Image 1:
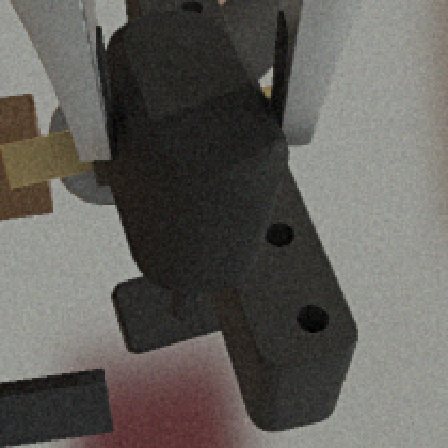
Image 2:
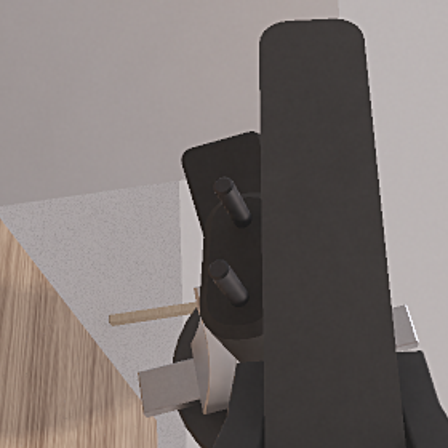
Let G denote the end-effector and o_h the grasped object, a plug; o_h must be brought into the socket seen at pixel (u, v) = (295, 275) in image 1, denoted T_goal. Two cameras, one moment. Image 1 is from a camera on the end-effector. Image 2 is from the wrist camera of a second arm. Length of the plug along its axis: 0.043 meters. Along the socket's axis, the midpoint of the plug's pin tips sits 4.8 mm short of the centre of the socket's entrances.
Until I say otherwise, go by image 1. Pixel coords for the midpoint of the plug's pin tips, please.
(166,267)

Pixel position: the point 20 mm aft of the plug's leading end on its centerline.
(178,196)

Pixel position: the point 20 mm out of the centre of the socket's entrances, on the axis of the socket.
(306,207)

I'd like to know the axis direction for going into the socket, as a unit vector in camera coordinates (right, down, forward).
[0.09, 0.52, 0.85]

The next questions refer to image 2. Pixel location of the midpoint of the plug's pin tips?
(220,225)

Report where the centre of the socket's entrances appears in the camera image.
(331,186)

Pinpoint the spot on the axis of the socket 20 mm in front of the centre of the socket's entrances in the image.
(332,232)

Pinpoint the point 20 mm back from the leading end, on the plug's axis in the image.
(245,264)

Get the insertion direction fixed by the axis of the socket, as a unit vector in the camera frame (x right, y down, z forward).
[0.01, -0.49, -0.87]

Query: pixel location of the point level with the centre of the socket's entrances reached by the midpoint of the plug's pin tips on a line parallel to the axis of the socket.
(217,214)

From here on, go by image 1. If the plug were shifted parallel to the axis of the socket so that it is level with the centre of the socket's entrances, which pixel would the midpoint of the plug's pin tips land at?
(167,281)

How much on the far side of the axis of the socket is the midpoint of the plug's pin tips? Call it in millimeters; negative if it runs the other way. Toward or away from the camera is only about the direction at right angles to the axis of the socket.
-2.4

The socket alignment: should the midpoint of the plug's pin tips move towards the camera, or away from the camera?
away

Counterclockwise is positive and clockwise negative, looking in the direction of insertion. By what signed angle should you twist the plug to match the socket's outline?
-2°

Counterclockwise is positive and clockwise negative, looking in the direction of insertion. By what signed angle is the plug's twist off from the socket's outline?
+2°

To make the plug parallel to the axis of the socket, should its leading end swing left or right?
right

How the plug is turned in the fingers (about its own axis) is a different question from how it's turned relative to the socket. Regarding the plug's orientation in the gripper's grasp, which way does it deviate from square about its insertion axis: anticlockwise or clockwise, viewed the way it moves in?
Anticlockwise

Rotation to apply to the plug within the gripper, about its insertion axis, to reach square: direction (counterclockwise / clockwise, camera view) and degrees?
clockwise, 14°

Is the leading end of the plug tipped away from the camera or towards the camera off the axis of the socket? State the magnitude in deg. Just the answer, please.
1° towards
